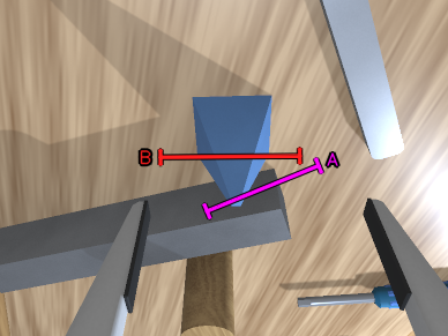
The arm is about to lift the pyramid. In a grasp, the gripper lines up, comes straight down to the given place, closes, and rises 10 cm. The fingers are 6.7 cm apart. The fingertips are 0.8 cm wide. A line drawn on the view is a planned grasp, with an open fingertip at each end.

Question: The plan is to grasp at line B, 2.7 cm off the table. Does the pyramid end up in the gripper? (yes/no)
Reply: yes
